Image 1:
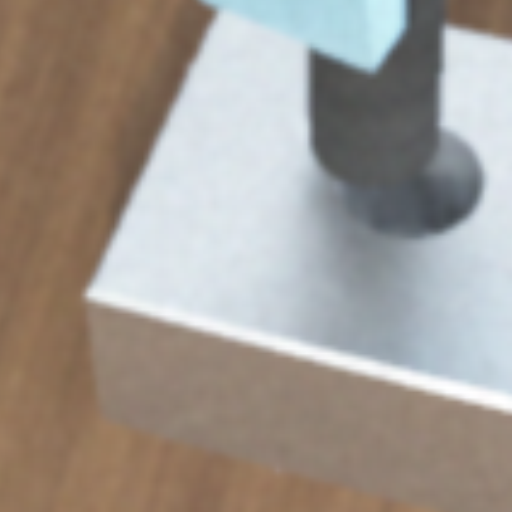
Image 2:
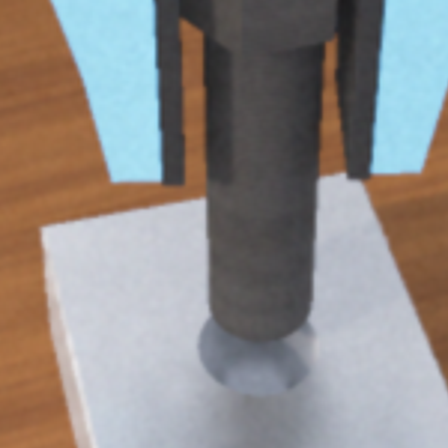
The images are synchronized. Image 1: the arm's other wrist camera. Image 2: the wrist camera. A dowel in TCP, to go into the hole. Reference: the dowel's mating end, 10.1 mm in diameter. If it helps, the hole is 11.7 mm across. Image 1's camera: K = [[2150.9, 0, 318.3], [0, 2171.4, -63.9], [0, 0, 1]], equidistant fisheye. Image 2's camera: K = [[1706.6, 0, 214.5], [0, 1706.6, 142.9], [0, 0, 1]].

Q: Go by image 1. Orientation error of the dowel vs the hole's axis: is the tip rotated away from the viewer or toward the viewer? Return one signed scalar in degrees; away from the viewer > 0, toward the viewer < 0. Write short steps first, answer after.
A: If it were straight, the dowel would be seen about 39° from end-on
It's seen about 39° from end-on
Its rear end leans 39 - 39 = 0°
Answer: 0

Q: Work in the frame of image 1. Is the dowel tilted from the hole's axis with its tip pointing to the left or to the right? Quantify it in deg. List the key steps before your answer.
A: Tip at (373, 148)
10 mm back along its center line: (375, 63)
If it were straight, that would be at (377, 61)
The difference has a component of 2.4 px to the left
At about 13.49 px/mm, that's 2.4 / 13.49 = 0.2 mm
Its rear end leans asin(0.2 / 10) = 1° that way, so its tip points to the right
Answer: right, 1°

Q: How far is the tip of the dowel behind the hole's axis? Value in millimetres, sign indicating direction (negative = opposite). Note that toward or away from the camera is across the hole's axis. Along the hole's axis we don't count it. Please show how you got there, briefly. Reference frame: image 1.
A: Image 1: tip at (373, 148), hole at (410, 177)
Image 2: tip at (260, 310), hole at (258, 345)
Let g be the gap along the axis, d the offset away from image 1's camera, and s the offset to the right in image 1
s ≈ -2.9 mm
In image 1 it looks 2.1 mm out along the axis: 0.62 g + 0.78 d + 0.01 s = 2.1
In image 2 it looks 0.0 mm across the axis (right is positive): 0.86 d + 0.51 s = 0.0
Solving: g = 1.3 mm, d = 1.7 mm
Answer: 1.7

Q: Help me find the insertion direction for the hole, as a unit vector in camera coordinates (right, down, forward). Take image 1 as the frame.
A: [-0.01, 0.71, 0.71]

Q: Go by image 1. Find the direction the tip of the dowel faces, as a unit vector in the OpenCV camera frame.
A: [0.01, 0.70, 0.72]

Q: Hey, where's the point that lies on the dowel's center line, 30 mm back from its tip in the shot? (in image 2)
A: (263, 87)

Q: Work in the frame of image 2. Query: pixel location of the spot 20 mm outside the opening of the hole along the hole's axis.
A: (264, 208)

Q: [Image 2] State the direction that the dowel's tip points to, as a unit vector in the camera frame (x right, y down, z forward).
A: [0.01, 0.70, 0.72]

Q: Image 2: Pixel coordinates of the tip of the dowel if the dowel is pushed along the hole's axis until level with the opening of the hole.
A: (259, 317)

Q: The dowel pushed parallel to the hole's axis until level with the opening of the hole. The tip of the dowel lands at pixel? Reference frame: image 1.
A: (373, 157)

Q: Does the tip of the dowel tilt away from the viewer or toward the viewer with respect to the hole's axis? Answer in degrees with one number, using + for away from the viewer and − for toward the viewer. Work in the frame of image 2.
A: -1
